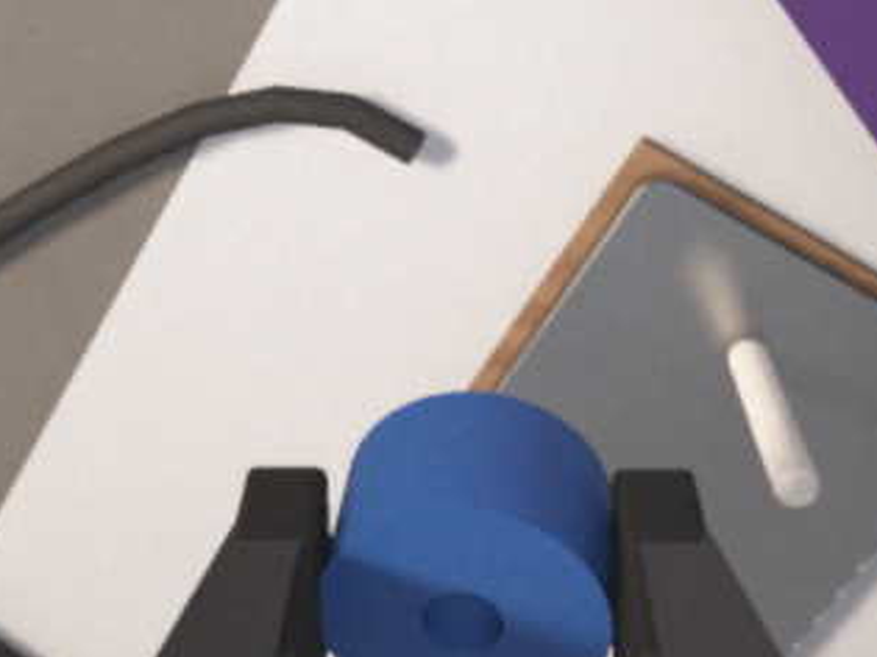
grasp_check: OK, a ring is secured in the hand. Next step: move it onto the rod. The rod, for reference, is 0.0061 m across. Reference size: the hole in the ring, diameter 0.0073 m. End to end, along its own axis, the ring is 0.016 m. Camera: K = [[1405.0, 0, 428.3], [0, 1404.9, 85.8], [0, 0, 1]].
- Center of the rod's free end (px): [798, 492]
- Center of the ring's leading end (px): [478, 497]
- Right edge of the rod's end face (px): [813, 489]
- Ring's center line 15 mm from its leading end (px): [463, 612]
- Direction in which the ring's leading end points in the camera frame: [0.12, -0.43, 0.90]
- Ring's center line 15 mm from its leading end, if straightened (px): [479, 597]
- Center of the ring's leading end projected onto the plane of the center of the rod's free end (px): [476, 284]

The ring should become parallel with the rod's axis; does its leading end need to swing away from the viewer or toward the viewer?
Away

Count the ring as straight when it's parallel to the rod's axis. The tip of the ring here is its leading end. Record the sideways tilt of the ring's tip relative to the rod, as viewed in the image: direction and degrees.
Right, 7°

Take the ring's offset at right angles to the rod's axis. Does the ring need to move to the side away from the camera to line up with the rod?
Yes

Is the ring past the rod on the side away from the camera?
No
